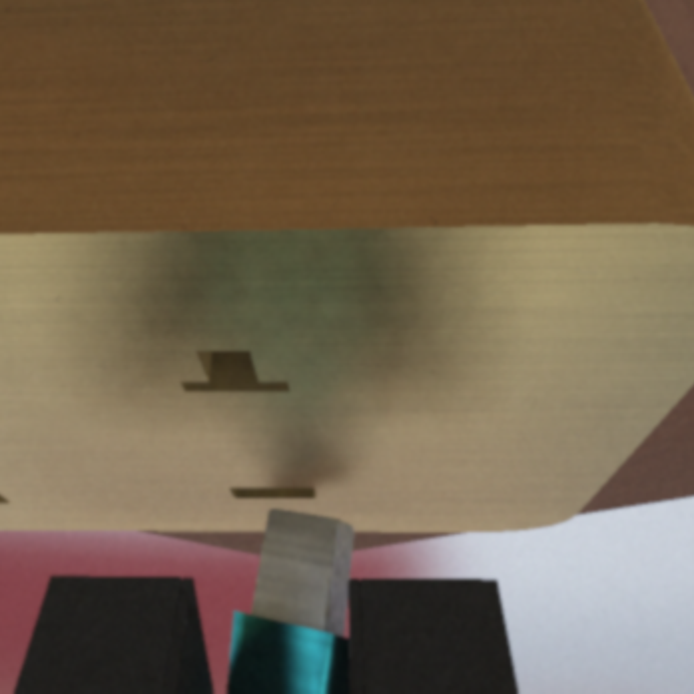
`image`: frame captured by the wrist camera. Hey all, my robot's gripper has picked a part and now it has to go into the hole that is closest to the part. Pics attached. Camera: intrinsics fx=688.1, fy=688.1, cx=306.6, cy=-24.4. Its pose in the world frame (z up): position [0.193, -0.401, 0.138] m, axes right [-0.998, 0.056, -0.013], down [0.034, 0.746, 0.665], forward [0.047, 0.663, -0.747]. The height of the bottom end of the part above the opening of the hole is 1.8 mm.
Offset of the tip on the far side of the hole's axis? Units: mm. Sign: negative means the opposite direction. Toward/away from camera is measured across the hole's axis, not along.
0.7

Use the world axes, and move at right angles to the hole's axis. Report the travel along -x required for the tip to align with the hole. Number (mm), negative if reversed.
-4.0

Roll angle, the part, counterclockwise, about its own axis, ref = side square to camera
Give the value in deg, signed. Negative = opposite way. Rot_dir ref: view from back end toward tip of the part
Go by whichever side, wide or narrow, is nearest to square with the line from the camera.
28

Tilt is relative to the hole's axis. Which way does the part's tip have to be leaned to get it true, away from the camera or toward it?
Away

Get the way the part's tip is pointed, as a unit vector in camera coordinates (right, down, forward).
[0.17, -0.71, 0.68]

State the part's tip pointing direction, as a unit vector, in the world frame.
[-0.16, -0.07, -0.98]

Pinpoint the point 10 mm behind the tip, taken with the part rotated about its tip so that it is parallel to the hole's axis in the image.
(310, 650)

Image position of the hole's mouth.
(273, 493)

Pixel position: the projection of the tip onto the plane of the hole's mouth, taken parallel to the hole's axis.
(311, 495)

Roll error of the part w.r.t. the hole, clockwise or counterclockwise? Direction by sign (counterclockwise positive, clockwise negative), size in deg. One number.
23

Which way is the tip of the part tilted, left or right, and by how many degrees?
Right, 9 degrees

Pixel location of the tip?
(311, 517)

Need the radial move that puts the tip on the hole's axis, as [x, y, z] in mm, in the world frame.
[4.0, -1.0, 0.0]

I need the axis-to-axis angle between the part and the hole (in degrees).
10
